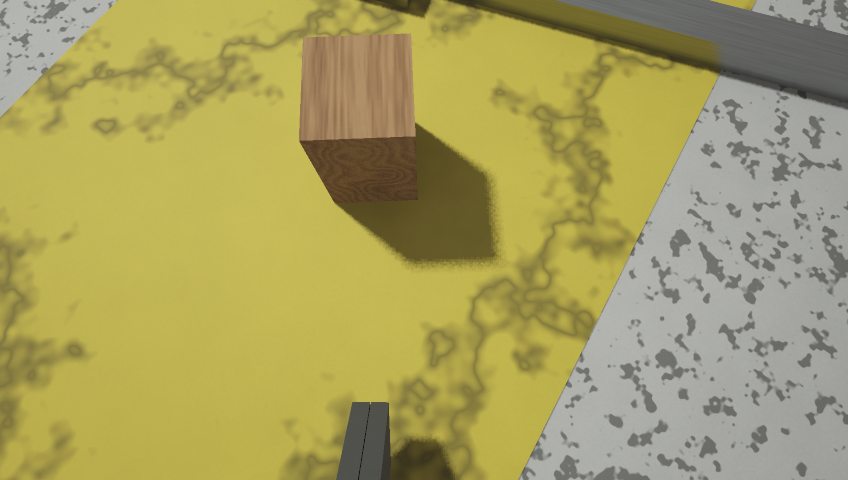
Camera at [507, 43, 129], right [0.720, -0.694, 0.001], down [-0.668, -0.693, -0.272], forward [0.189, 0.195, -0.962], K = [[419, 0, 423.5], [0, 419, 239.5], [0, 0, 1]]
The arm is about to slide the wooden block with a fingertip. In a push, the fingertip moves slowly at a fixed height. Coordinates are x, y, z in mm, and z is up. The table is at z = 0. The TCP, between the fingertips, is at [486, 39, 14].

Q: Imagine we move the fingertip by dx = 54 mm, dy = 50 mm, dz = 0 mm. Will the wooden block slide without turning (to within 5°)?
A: No.
